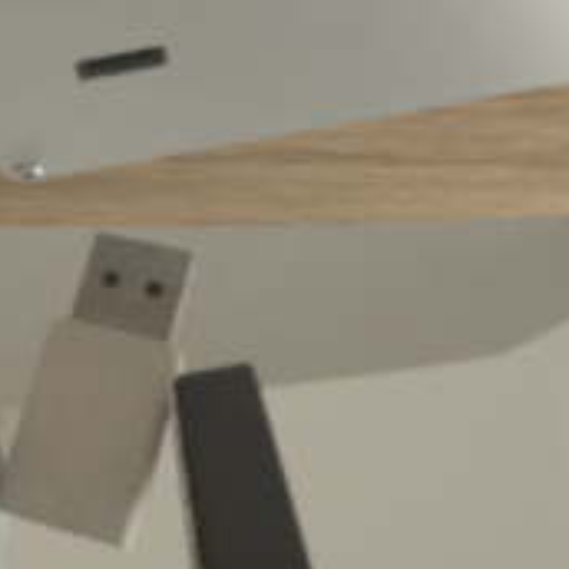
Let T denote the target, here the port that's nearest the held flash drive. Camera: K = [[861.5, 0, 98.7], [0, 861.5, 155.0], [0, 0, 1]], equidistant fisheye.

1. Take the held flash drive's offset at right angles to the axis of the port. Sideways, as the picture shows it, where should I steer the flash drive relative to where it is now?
Further right
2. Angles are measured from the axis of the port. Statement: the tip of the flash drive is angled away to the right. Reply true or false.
true
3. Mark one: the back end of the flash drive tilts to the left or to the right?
left
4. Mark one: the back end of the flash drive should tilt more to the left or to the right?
right
